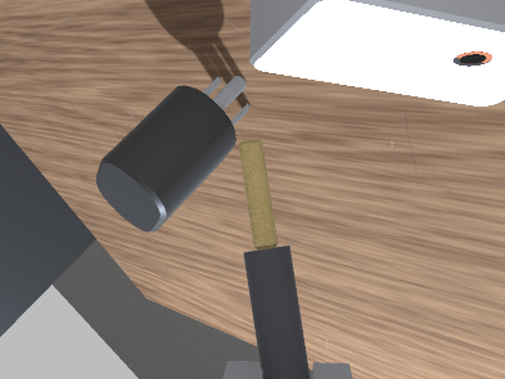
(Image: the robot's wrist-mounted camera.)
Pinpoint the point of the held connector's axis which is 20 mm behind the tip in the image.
[268, 261]
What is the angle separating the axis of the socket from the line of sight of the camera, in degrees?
68.2
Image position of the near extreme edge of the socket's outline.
[474, 53]
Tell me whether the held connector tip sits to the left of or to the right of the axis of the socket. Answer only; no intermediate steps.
left
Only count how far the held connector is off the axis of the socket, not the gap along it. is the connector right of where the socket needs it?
no
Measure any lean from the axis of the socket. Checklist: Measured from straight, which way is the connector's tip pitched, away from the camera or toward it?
The tip is pitched 10.8° toward the camera.
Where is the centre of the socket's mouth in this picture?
[472, 58]
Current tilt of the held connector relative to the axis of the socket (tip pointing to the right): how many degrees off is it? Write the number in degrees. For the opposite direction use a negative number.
-8.4
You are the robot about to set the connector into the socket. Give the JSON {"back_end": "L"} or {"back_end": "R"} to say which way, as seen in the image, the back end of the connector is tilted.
{"back_end": "R"}
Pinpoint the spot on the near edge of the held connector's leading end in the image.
[249, 139]
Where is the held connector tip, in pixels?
[249, 140]
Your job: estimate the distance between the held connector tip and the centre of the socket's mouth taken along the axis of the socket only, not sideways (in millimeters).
15
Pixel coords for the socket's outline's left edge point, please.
[459, 59]
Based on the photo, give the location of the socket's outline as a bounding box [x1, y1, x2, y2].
[459, 53, 486, 63]
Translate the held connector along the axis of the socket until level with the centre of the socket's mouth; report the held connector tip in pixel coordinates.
[251, 56]
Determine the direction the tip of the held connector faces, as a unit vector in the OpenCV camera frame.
[-0.15, -0.99, 0.02]
